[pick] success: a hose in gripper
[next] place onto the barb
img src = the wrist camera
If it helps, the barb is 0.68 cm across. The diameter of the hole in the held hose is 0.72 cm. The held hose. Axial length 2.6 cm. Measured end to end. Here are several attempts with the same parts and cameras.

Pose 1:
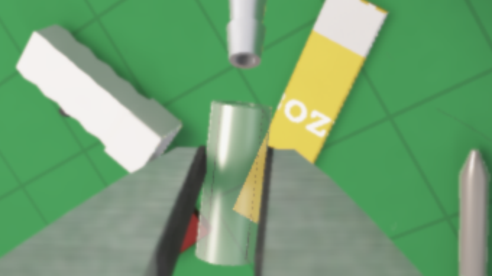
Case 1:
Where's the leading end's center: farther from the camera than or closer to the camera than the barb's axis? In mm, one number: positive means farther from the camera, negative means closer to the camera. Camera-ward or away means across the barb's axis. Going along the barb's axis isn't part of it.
4.2

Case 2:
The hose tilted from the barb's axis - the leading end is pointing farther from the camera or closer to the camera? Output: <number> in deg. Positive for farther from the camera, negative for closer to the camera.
-32.3

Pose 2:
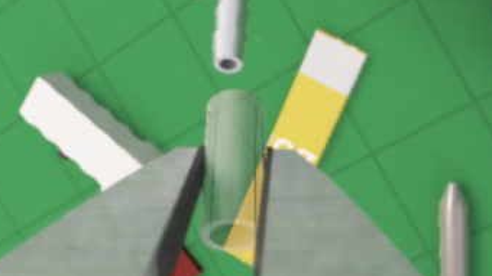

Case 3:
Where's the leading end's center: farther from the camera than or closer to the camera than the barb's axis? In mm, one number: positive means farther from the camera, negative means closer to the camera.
-0.3

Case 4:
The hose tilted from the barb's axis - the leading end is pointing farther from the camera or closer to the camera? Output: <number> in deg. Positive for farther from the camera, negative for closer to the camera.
6.0

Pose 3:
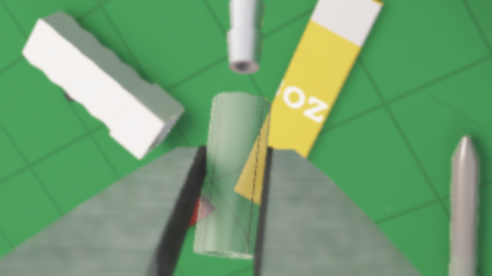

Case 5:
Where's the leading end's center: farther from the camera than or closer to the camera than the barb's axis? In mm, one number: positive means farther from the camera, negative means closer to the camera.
0.0

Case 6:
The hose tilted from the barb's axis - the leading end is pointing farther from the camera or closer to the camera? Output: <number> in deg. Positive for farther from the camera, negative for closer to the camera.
-7.9

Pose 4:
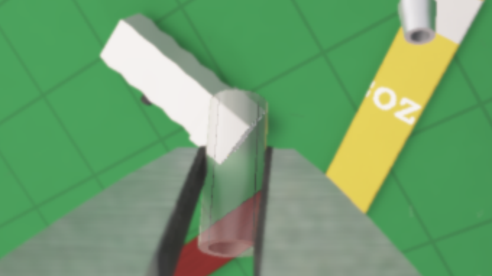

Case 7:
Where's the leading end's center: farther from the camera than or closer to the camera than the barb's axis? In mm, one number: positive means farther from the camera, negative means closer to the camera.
8.4

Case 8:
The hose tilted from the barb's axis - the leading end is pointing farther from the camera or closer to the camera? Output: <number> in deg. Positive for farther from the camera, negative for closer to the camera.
0.0
